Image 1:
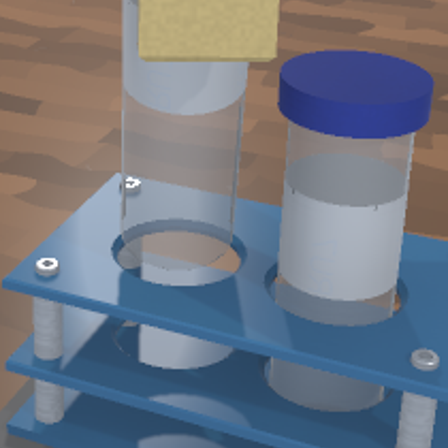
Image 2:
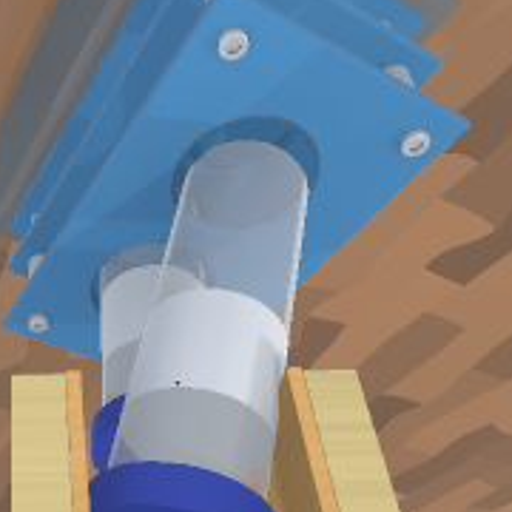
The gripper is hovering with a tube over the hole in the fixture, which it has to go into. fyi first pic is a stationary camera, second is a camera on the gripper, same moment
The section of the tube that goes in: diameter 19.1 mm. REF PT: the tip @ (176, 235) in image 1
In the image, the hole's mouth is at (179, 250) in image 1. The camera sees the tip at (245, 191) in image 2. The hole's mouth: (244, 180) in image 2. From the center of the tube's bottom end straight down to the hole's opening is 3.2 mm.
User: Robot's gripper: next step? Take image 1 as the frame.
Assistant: Swing the tube's tail end 13.5° to the far side, pivoting on its tip. Then slide it straight in.
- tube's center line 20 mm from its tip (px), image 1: (181, 142)
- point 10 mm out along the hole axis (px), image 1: (181, 198)
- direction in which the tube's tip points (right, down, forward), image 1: [-0.01, 0.80, 0.60]
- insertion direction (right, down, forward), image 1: [-0.01, 0.92, 0.40]
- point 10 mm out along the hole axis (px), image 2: (251, 223)
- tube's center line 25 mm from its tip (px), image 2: (222, 302)
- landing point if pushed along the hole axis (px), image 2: (242, 177)
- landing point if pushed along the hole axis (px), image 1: (175, 251)
